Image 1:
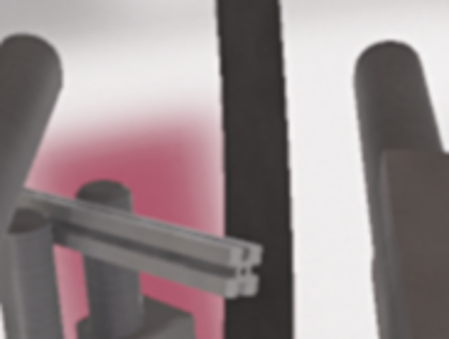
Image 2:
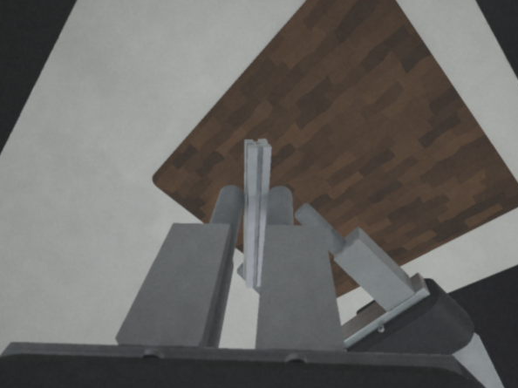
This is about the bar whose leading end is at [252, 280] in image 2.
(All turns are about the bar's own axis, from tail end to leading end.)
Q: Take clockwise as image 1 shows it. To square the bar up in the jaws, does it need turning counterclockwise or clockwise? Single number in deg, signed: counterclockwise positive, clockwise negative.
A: +18
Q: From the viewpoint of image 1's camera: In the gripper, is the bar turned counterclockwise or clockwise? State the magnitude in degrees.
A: clockwise, 18°
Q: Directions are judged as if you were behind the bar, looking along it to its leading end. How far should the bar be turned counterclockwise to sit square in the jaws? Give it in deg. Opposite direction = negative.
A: -18
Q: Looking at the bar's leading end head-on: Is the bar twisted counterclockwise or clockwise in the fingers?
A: clockwise
